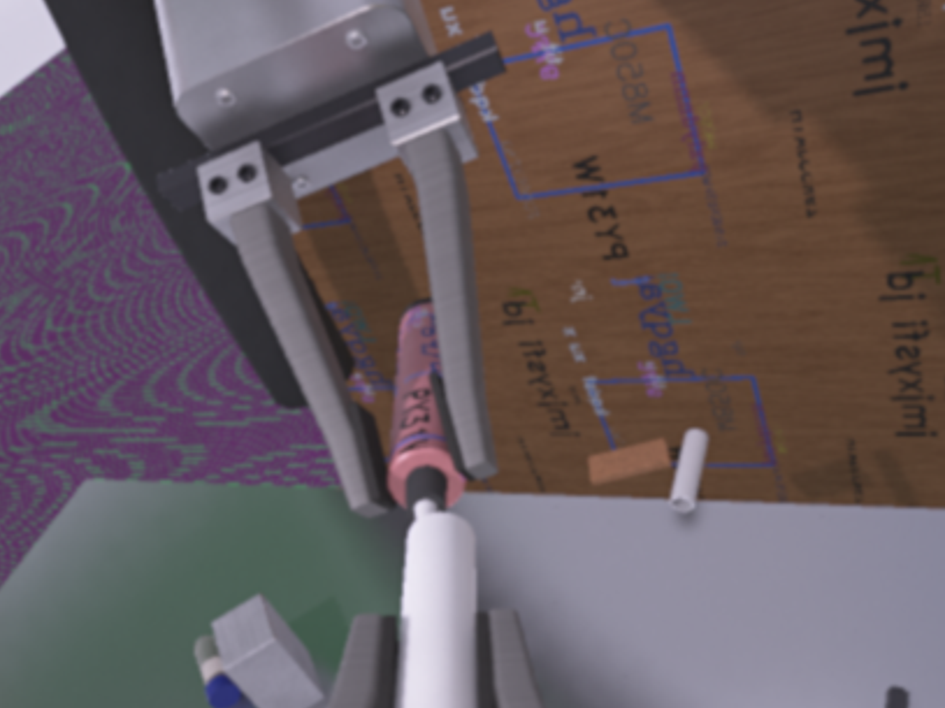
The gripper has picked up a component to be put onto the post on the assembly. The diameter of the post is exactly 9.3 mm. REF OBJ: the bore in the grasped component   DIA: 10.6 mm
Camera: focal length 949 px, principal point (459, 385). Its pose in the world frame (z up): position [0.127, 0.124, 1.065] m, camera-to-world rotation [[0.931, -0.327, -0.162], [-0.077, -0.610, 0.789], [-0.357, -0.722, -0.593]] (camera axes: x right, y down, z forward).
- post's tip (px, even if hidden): (425, 528)
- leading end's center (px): (441, 538)
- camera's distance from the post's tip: 19.4 cm
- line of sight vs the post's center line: 38°
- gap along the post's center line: 8.6 mm
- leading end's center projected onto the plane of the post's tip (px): (441, 511)
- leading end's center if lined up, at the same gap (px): (424, 555)
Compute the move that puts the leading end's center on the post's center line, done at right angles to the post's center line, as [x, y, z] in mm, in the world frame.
[-4.5, -0.4, -2.7]
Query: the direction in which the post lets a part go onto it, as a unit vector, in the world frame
[0.00, 0.99, -0.16]
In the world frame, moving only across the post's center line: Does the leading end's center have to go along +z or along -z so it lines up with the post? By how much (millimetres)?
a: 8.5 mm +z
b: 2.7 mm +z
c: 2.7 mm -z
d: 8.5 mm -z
c
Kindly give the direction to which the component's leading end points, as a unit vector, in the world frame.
[0.01, 0.98, -0.18]
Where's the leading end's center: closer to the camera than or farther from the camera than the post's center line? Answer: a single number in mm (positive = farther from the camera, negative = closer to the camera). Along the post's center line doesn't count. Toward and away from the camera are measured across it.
-4.2
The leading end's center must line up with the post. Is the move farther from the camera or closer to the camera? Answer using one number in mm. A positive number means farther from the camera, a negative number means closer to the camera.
4.2
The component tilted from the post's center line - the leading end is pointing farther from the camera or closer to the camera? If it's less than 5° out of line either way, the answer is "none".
none
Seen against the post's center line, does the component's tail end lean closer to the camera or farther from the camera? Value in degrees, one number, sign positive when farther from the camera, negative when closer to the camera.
-1
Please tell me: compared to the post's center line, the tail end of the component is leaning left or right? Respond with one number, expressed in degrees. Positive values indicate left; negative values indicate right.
1
